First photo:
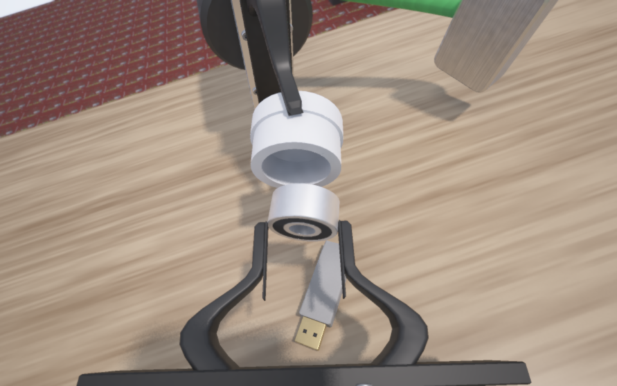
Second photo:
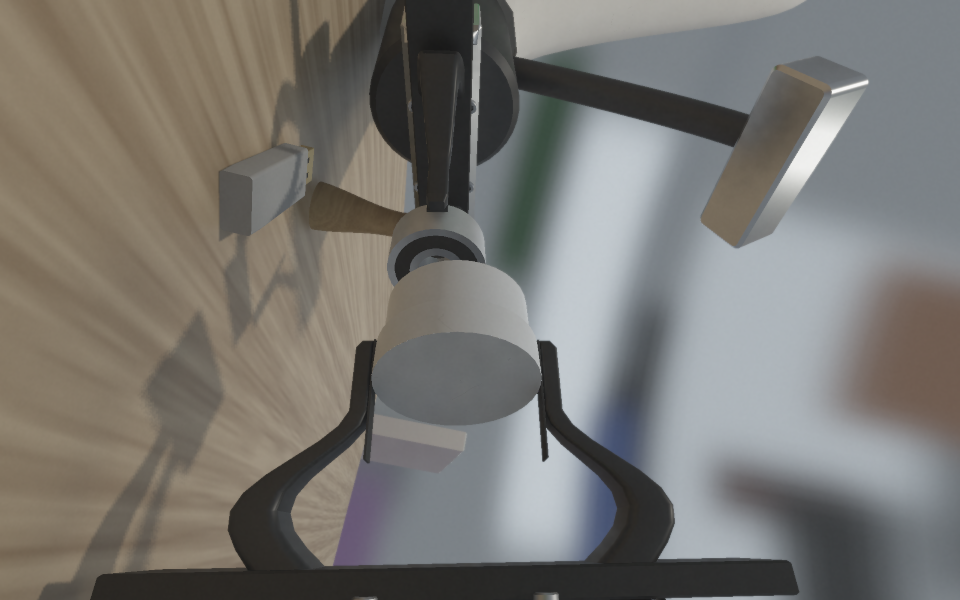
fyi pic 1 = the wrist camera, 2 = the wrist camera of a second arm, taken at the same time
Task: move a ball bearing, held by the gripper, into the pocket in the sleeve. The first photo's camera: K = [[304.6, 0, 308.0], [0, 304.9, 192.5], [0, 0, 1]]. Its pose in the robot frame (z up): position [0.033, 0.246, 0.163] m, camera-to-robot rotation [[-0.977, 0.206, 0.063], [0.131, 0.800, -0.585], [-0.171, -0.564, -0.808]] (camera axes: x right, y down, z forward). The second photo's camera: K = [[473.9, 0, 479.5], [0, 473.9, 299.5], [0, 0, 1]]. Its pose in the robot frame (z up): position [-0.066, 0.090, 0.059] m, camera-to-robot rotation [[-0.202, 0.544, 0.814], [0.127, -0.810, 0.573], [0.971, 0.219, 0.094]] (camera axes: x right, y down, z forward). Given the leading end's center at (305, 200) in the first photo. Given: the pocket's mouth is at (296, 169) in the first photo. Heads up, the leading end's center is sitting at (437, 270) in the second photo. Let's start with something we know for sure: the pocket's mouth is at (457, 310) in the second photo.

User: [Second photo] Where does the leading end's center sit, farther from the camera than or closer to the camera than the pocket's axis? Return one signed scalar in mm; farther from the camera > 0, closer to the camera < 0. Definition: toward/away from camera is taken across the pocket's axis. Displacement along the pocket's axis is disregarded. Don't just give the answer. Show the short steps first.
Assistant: The second photo: leading end at (437, 270), pocket at (457, 310)
The first photo: leading end at (305, 200), pocket at (296, 169)
Let g be the gap along the axis, d the offset away from the second photo's camera, and s the offset to the right in the second photo
s ≈ -6.1 mm
In the second photo it looks 11.4 mm out along the axis: 0.75 g - 0.66 d - 0.02 s = 11.4
In the first photo it looks 4.4 mm across the axis (right is positive): -1.0 d - 0.07 s = 4.4
Solving: g = 11.5 mm, d = -4.0 mm
=> -4.0
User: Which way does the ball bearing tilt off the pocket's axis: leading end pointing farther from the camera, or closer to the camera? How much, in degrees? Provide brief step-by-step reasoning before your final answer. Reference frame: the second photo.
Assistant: Leading end at (437, 270)
10 mm back along its center line: (438, 250)
If it were straight, that would be at (438, 247)
The difference has a component of 2.6 px farther from the camera
At about 2.51 px/mm, that's 2.6 / 2.51 = 1.0 mm
Its back end leans asin(1.0 / 10) = 6° that way, so its leading end points closer to the camera
=> closer, 6 degrees
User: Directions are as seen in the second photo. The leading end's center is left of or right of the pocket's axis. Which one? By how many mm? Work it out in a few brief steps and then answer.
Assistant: Leading end at (437, 270), pocket at (457, 310)
Gap along the axis ≈ 11.5 mm
Pushed straight in, it lands at (435, 300)
Its miss has a component of 22.2 px left
Scale that way ≈ 3.67 px/mm
Offset = 22.2 / 3.67 = 6.0 mm
=> left, 6.0 mm
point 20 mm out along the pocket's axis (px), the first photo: (295, 213)
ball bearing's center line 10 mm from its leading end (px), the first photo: (303, 222)
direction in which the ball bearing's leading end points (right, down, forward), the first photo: [0.11, -0.88, 0.46]
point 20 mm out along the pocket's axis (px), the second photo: (457, 261)
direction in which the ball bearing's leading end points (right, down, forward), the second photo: [0.04, 0.66, -0.75]
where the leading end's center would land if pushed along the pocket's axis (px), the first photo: (306, 176)
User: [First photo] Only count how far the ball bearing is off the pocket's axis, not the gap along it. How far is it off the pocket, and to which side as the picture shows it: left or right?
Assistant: 4.3 mm to the right
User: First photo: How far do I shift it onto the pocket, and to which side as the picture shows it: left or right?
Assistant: 4.3 mm to the left
